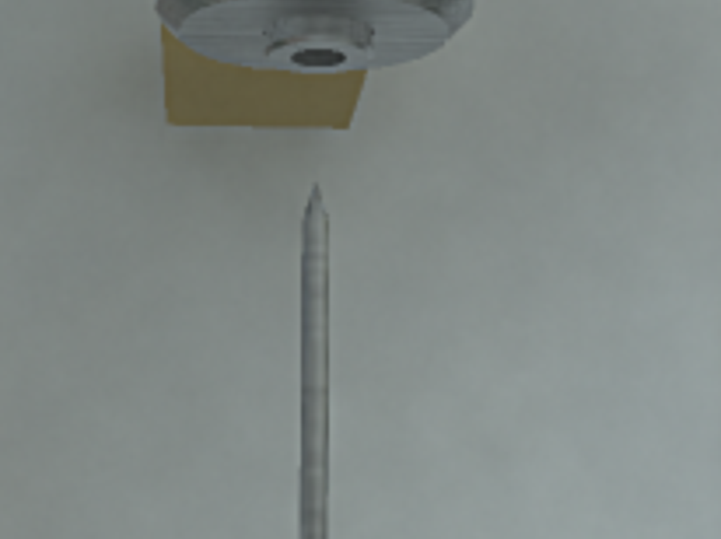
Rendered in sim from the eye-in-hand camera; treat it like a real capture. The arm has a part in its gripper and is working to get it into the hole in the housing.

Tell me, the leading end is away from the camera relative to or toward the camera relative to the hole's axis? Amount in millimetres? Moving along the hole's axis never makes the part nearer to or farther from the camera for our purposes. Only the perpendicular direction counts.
1.1 mm away
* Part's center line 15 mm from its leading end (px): [314, 370]
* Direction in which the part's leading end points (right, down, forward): [0.02, -0.97, 0.22]
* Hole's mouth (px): [318, 58]
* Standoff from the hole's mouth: 10.2 mm
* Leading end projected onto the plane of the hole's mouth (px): [316, 62]
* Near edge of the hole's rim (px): [318, 48]
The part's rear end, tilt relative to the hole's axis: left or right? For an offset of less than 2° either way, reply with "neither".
neither
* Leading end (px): [315, 184]
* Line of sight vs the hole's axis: 71.3°
